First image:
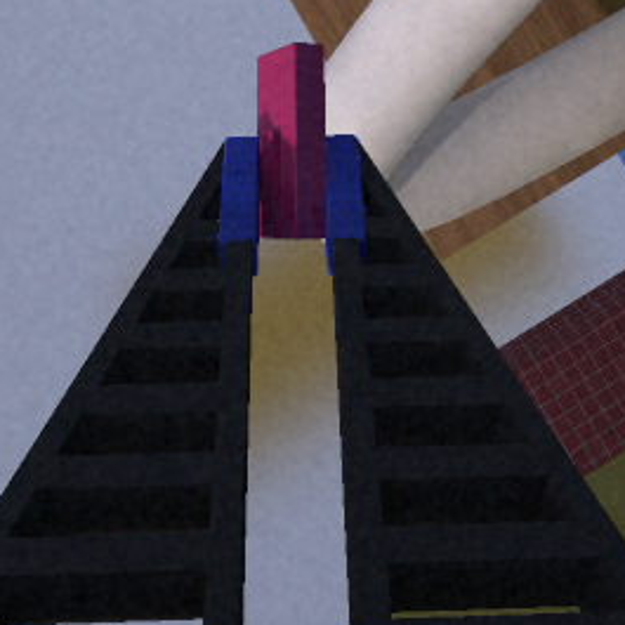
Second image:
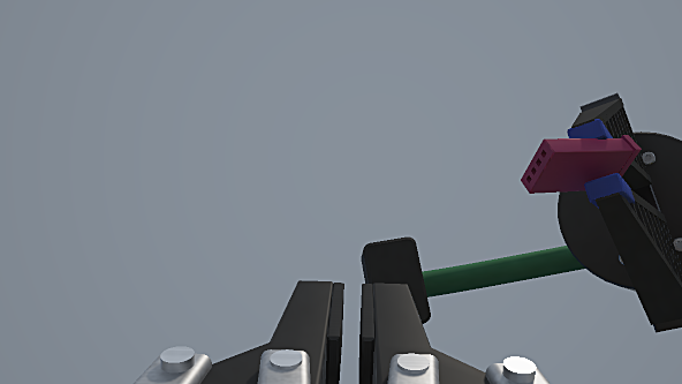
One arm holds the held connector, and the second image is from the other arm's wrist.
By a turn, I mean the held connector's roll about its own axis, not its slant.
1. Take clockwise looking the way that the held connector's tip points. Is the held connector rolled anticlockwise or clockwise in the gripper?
Clockwise
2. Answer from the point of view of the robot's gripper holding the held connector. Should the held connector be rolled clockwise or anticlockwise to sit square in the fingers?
Anticlockwise
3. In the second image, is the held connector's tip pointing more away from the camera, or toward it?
Toward
